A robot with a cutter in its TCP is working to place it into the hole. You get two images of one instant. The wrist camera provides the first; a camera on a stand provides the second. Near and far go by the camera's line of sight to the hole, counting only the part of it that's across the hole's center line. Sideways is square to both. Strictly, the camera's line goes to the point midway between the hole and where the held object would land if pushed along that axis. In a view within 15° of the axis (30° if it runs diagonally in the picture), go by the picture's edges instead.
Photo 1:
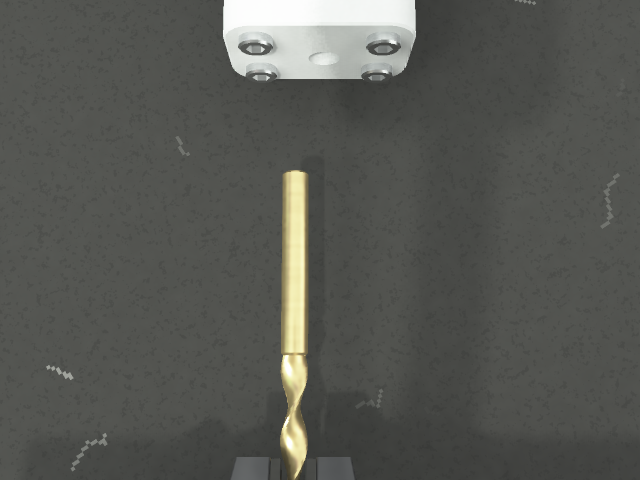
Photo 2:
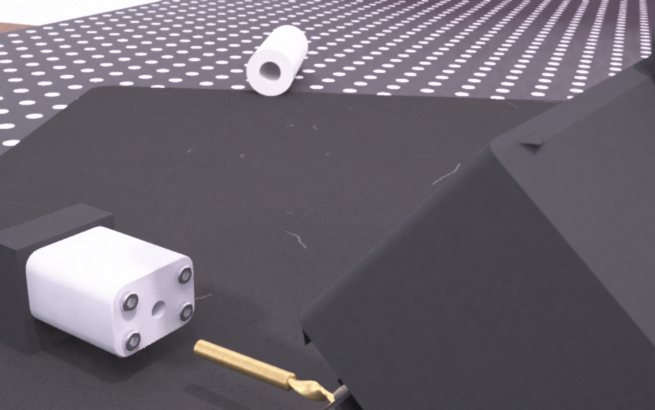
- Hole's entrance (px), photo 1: (324, 58)
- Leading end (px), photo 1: (295, 172)
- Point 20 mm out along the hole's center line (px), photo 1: (324, 165)
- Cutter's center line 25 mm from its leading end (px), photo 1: (294, 311)
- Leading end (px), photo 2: (198, 347)
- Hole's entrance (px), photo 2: (158, 309)
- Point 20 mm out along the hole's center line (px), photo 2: (209, 330)
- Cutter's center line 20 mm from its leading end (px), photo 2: (254, 368)
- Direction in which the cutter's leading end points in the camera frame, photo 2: [-0.82, -0.18, 0.53]
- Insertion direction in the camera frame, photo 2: [-0.82, -0.22, 0.52]
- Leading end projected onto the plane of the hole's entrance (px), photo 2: (146, 325)
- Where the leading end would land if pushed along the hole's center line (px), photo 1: (296, 65)
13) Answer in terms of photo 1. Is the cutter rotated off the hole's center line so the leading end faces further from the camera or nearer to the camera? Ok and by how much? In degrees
2° further
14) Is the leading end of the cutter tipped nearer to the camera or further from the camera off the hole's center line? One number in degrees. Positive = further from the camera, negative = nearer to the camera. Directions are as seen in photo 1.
2
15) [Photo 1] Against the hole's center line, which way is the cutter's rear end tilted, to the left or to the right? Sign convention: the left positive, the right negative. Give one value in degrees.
0
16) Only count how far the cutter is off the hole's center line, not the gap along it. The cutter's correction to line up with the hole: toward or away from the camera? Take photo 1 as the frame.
Toward
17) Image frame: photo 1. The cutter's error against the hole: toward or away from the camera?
Away
